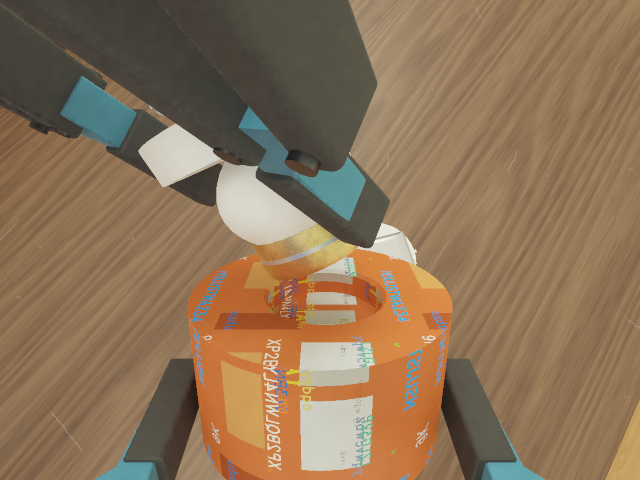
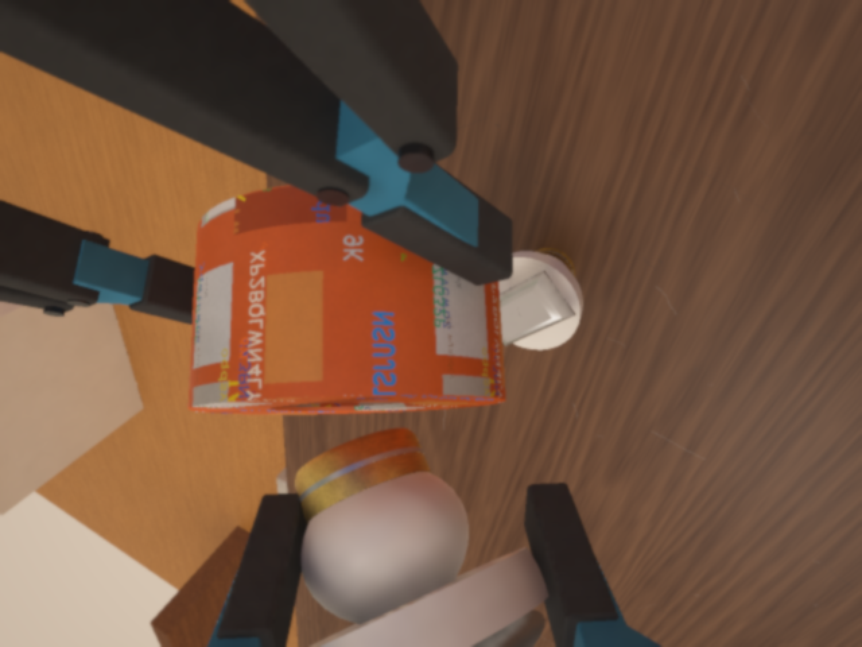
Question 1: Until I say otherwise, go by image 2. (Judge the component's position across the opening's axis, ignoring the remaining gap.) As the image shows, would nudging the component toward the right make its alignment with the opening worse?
Yes
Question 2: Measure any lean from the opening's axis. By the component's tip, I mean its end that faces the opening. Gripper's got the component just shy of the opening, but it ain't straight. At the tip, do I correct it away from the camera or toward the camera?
Toward
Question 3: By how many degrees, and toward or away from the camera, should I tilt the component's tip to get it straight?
16 degrees, toward the camera.
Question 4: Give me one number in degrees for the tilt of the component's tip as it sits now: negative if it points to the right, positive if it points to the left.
+19°
